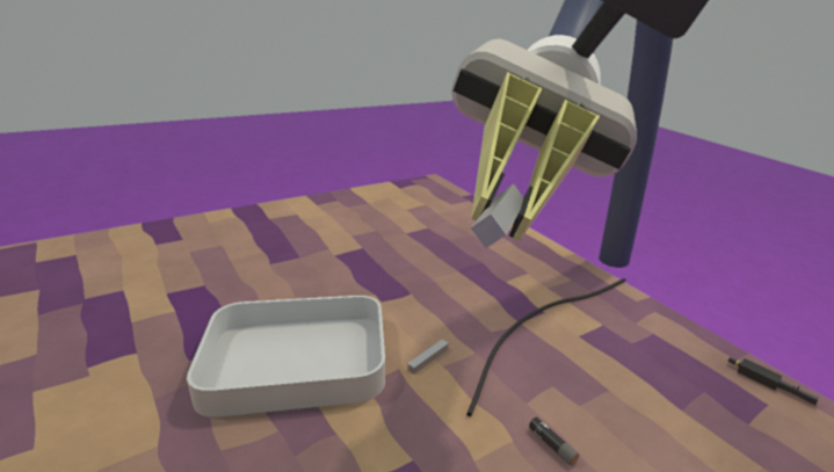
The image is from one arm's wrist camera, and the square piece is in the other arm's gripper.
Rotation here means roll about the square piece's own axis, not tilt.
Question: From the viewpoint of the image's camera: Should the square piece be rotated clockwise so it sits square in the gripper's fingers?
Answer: No
